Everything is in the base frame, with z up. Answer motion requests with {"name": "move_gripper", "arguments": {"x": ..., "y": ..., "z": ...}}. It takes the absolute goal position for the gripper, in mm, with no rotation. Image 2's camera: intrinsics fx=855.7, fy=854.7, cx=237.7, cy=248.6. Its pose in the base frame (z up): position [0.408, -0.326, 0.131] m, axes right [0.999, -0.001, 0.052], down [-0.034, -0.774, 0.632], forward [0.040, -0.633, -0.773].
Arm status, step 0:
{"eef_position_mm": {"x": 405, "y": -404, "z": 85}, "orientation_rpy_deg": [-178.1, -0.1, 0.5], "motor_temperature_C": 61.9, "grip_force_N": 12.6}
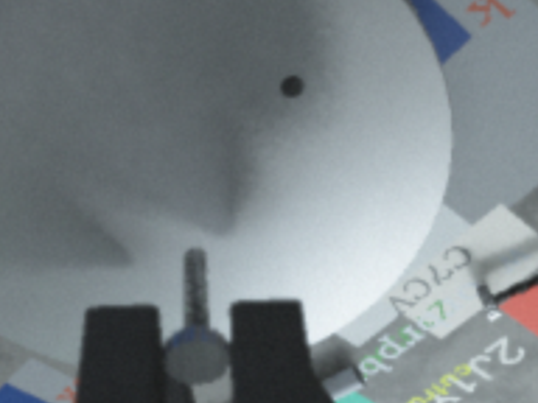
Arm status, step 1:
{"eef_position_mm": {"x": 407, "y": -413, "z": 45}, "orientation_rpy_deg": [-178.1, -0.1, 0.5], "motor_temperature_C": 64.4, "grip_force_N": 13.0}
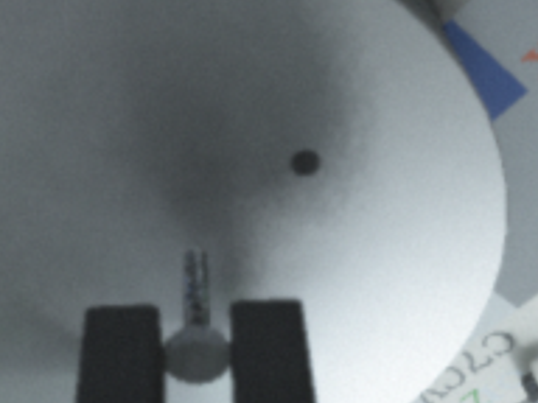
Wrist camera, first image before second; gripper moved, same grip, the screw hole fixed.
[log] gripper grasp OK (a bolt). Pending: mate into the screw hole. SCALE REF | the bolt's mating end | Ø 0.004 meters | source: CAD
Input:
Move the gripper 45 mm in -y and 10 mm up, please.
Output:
{"name": "move_gripper", "arguments": {"x": 407, "y": -458, "z": 55}}

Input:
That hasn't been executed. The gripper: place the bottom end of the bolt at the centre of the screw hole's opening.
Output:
{"name": "move_gripper", "arguments": {"x": 424, "y": -398, "z": 42}}

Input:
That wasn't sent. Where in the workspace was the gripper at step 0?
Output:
{"x": 405, "y": -404, "z": 85}

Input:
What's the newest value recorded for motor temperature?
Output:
64.4 C
